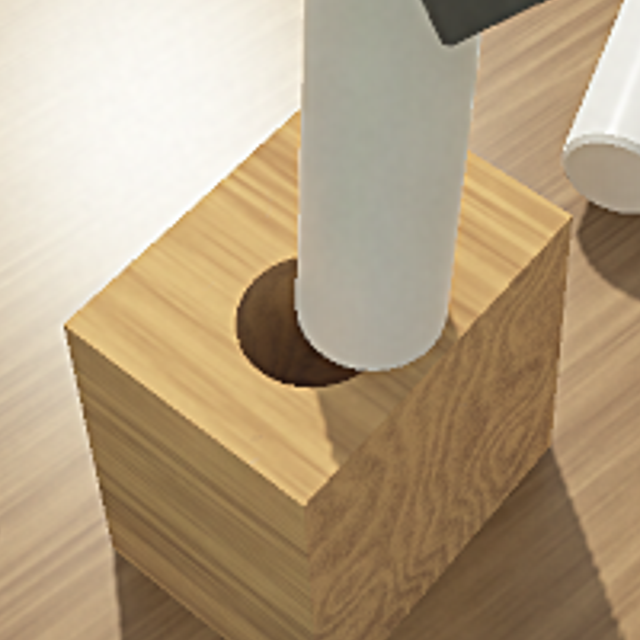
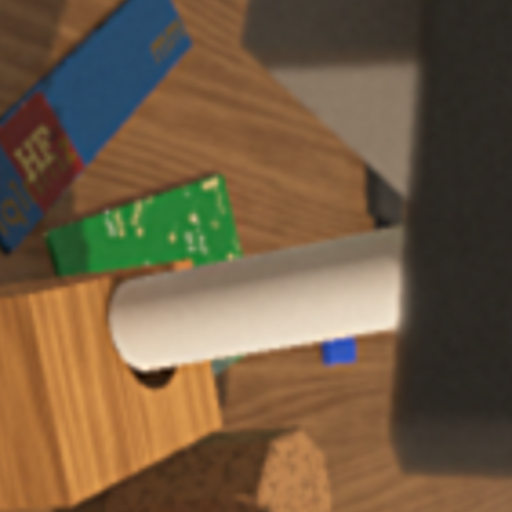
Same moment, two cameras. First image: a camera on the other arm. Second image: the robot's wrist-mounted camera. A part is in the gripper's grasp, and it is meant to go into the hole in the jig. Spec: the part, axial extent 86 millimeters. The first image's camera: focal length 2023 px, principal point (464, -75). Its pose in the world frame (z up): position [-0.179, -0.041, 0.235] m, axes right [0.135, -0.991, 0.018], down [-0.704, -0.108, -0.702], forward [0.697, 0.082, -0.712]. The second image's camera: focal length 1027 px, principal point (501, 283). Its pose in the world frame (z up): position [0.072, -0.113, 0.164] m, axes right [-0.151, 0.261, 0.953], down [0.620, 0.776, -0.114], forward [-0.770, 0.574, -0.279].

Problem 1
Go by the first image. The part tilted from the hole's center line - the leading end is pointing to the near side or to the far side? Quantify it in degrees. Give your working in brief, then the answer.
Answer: If it were straight, the part would be seen about 34° from end-on
It's seen about 33° from end-on
Its back end leans 34 - 33 = 1° to the near side, so its leading end points to the far side
Answer: 1 degree to the far side
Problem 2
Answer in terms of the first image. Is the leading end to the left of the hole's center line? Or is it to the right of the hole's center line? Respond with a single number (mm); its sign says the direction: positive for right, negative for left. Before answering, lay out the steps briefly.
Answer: Leading end at (371, 309), hole at (314, 319)
Gap along the axis ≈ 0.6 mm
Pushed straight in, it lands at (371, 312)
Its miss has a component of 58.1 px right
Scale that way ≈ 9.18 px/mm
Offset = 58.1 / 9.18 = 6.3 mm
Answer: +6.3
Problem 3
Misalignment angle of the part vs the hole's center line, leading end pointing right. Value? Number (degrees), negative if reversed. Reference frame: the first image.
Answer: -3
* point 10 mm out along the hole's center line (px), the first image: (310, 266)
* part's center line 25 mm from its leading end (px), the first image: (381, 172)
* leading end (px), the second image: (136, 325)
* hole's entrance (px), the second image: (153, 343)
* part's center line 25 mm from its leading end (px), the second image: (255, 303)
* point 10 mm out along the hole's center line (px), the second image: (199, 338)
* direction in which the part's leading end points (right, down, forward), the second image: [-0.94, 0.17, 0.30]
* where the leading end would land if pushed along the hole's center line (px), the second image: (133, 325)
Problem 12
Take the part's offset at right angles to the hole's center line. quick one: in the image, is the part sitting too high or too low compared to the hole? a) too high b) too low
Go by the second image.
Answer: a
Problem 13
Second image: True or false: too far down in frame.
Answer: False
